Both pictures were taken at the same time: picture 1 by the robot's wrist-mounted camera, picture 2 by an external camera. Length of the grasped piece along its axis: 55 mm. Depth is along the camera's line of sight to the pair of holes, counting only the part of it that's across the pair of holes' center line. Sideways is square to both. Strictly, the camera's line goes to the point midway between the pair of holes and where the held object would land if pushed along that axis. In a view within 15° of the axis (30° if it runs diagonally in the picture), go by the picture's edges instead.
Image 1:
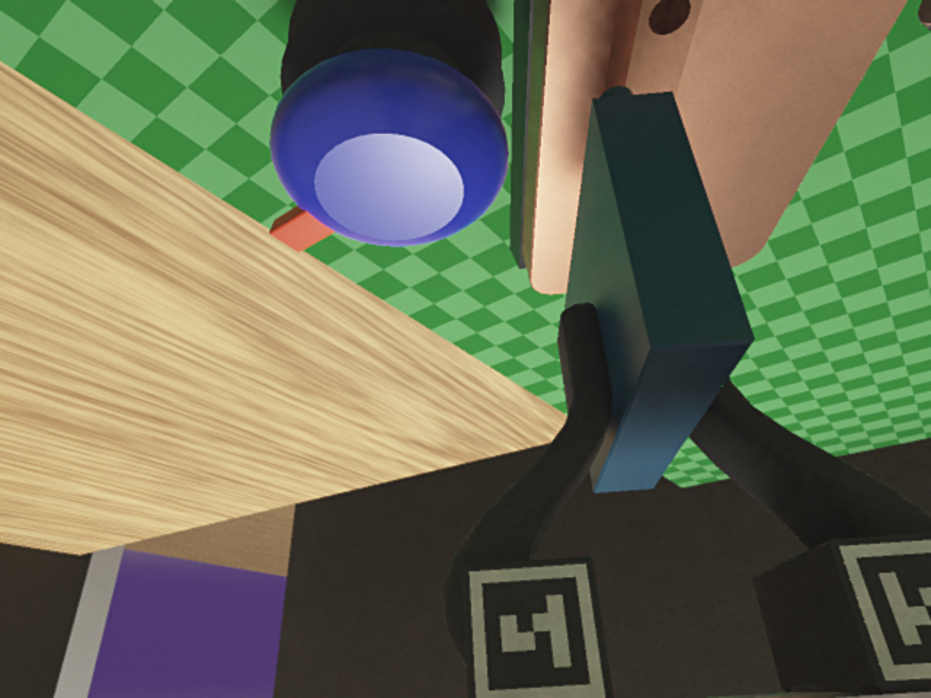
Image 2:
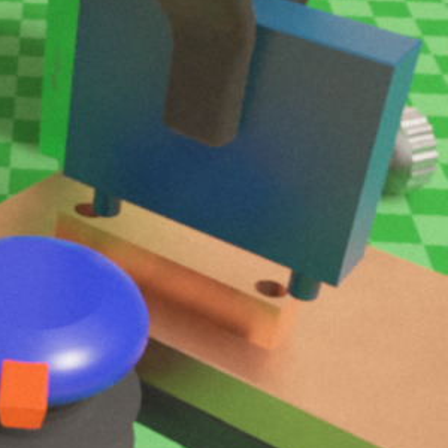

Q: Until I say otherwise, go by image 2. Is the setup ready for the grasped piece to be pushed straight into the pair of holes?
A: Not yet. Tilt the grasped piece's rear end 5° to the far side, pivoting on its leading end. Move the grasped piece 5.0 mm left and 12.6 mm to the far side. Then guide it straight in.
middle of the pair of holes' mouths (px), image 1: (642, 123)
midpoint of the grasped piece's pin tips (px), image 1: (599, 191)
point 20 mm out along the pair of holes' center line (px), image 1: (673, 196)
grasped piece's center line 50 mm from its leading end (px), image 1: (646, 408)
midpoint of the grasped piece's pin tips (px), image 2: (199, 251)
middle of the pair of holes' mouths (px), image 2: (176, 247)
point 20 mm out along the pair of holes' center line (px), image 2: (193, 167)
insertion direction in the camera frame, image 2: [-0.08, 0.85, 0.52]
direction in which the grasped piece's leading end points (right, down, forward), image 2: [-0.03, 0.81, 0.58]
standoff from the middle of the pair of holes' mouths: 7.5 mm
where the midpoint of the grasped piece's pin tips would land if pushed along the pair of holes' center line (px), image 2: (193, 281)
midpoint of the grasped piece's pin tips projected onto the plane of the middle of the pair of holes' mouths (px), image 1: (590, 165)
